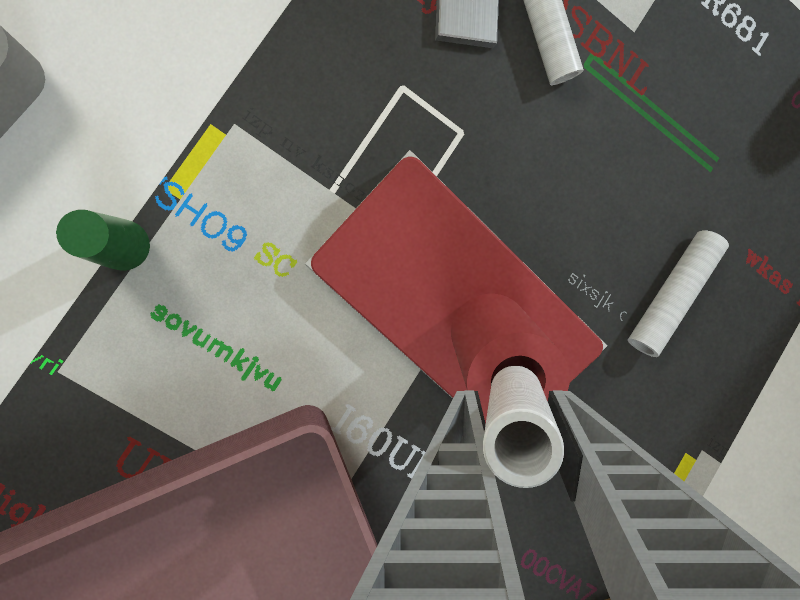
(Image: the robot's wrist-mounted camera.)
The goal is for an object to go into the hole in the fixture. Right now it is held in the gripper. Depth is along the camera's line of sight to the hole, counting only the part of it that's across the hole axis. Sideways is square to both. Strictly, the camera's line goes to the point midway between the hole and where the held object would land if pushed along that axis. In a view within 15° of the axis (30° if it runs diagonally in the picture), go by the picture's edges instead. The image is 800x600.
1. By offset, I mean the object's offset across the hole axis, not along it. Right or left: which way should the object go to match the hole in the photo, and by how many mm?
Right, 1.8 mm
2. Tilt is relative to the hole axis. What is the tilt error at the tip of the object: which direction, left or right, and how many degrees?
Right, 3°
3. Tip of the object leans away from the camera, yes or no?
Yes
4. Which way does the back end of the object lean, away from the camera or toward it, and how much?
Toward the camera, 16 degrees.
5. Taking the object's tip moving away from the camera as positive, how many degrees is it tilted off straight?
16°
